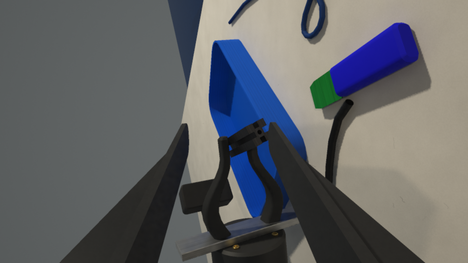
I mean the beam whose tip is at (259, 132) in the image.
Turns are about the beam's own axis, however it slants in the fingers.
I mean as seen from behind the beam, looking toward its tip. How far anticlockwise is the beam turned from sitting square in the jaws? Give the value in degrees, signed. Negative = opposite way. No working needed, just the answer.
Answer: -16
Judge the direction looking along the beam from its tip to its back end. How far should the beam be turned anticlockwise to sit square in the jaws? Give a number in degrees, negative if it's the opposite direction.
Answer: -16
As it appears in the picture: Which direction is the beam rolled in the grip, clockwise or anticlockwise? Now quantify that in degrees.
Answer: anticlockwise, 16°
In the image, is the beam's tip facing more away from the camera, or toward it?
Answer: toward
